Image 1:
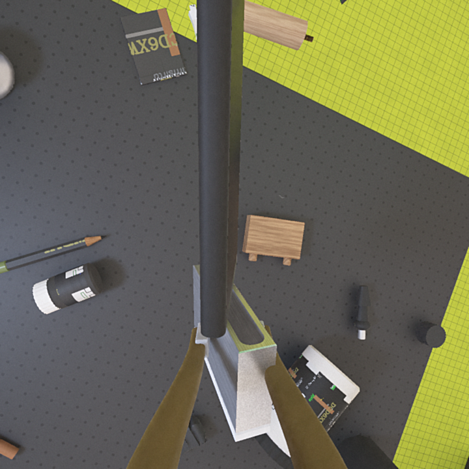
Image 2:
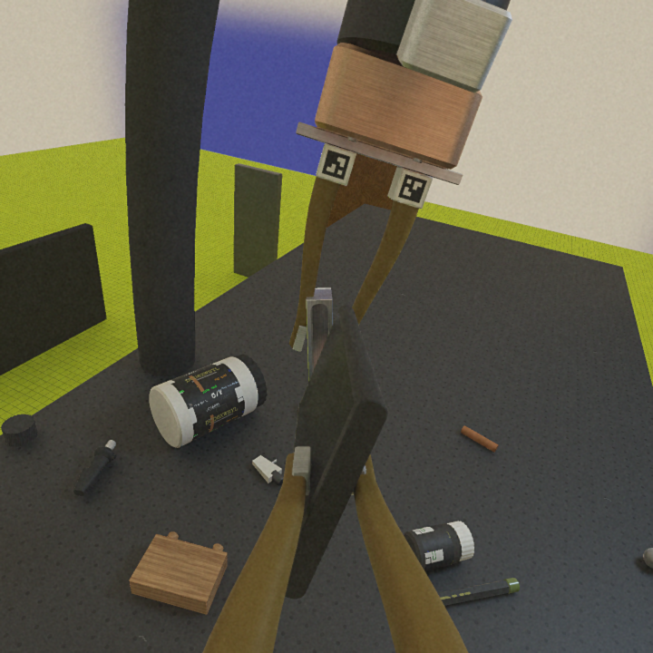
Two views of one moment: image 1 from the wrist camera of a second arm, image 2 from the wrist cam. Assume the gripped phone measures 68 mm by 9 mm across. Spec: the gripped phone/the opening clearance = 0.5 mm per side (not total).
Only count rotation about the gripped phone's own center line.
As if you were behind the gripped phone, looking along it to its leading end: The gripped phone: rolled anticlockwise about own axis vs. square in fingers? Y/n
no
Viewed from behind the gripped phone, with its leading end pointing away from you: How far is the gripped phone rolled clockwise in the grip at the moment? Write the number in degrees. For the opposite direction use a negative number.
+23
